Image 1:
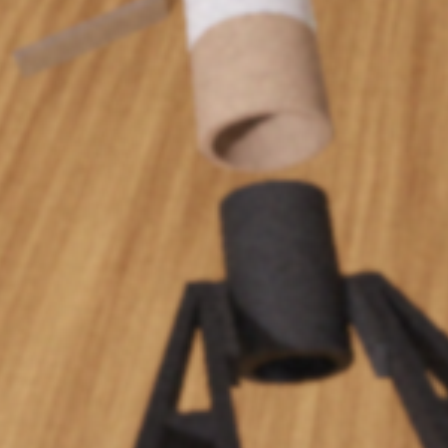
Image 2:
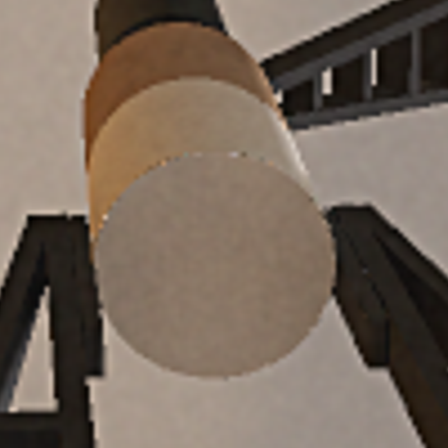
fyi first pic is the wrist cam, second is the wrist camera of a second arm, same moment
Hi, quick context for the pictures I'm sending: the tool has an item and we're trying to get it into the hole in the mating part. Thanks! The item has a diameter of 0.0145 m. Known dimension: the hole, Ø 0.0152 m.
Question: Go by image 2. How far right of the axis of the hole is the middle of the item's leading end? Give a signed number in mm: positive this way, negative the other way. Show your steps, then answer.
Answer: Leading end at (171, 81), hole at (177, 113)
Gap along the axis ≈ 9.2 mm
Pushed straight in, it lands at (179, 115)
Its miss has a component of 0.7 px right
Scale that way ≈ 10.35 px/mm
Offset = 0.7 / 10.35 = 0.1 mm
Answer: 0.1

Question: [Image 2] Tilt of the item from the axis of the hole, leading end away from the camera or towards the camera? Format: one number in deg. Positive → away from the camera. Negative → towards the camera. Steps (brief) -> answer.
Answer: Leading end at (171, 81)
20 mm back along its center line: (156, 20)
If it were straight, that would be at (156, 20)
The difference has a component of 0.0 px away from the camera
At about 8.31 px/mm, that's 0.0 / 8.31 = 0.0 mm
Its back end leans asin(0.0 / 20) = 0° that way
Answer: 0
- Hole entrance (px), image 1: (266, 142)
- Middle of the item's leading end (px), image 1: (272, 204)
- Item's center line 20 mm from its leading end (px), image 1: (293, 360)
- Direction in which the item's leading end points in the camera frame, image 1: [-0.05, -0.79, 0.61]
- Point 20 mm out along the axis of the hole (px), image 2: (161, 44)
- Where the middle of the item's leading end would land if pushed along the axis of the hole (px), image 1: (264, 141)
